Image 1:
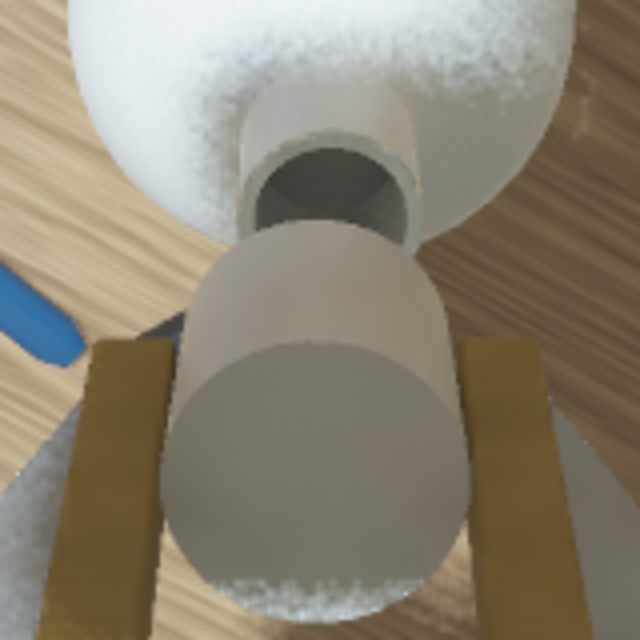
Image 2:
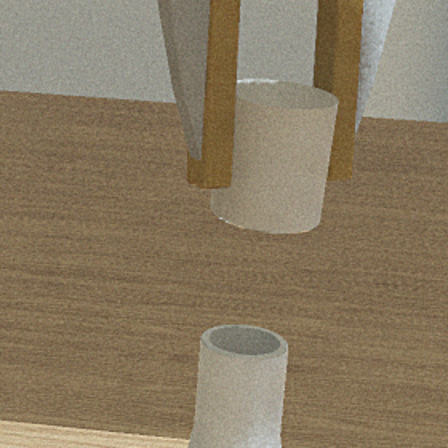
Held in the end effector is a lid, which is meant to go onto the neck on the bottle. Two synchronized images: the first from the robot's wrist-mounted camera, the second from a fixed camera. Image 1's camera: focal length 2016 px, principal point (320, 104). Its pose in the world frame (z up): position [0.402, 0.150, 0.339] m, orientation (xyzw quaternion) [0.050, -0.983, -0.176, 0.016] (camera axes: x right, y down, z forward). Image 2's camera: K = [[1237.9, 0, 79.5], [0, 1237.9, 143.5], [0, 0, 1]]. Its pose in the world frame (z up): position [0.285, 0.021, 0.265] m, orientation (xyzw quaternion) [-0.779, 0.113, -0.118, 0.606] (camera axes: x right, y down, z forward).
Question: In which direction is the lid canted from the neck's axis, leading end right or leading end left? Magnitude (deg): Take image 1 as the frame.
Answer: Right, 0.7°
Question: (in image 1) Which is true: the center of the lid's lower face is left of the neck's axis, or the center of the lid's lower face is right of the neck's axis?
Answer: Left
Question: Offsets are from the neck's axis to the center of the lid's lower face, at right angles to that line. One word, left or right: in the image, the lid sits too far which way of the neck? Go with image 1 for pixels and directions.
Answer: left
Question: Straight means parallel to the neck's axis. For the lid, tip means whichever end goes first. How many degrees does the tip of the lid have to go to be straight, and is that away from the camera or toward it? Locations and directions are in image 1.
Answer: 3.9°, toward the camera
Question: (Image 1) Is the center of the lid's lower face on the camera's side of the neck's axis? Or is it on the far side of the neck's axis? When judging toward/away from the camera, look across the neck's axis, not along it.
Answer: Camera's side
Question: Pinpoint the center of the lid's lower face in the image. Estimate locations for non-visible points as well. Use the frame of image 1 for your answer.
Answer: (315, 343)
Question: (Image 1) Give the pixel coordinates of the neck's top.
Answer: (330, 219)
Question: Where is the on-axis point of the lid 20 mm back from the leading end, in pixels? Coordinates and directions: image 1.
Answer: (315, 459)
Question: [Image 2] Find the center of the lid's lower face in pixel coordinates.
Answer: (264, 214)
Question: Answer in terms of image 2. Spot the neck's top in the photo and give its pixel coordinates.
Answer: (244, 340)
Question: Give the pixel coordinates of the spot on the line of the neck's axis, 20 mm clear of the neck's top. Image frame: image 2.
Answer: (252, 242)
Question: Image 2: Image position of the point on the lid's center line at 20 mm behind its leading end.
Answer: (278, 112)
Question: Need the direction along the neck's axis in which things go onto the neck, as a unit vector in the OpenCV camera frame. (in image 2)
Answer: [-0.05, 0.97, 0.24]
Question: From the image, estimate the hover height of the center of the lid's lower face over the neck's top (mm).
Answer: 25.7 mm
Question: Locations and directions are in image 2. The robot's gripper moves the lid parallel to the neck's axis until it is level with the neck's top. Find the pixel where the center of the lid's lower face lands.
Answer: (253, 340)
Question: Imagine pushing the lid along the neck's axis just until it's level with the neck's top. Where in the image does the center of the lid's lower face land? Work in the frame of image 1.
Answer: (312, 212)
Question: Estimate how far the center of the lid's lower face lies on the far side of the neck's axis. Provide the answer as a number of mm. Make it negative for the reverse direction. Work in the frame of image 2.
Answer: +0.3
